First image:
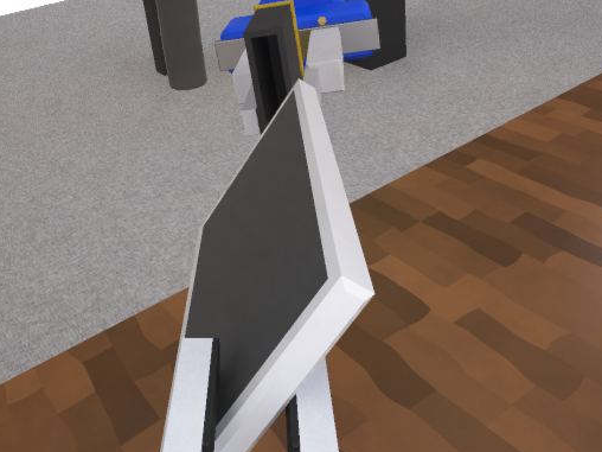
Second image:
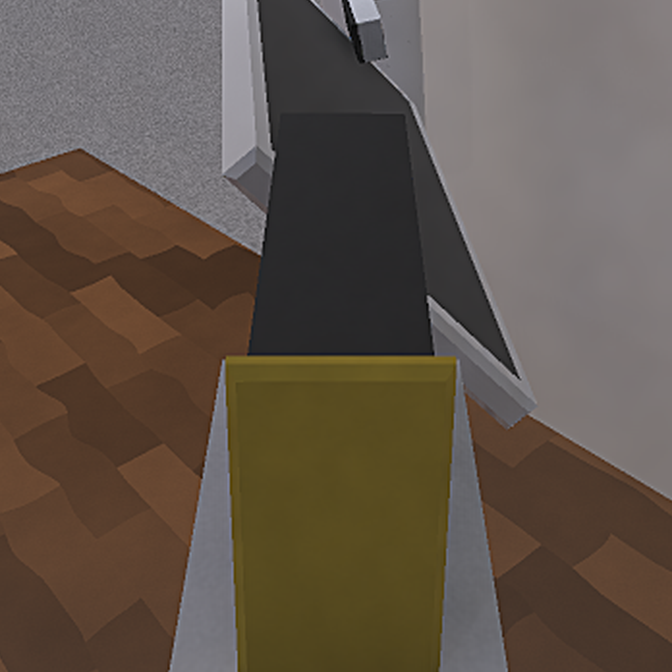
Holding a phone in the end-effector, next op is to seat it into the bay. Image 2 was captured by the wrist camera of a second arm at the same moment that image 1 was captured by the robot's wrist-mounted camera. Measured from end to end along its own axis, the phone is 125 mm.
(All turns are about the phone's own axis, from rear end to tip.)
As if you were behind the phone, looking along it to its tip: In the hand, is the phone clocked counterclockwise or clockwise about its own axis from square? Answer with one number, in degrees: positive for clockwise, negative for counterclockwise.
+31

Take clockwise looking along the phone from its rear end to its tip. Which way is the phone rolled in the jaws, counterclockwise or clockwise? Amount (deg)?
31 degrees clockwise

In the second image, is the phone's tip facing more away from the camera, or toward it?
toward

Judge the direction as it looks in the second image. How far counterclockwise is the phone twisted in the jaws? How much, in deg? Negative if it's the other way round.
+31

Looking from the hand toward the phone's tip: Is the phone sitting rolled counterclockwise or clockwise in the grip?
clockwise
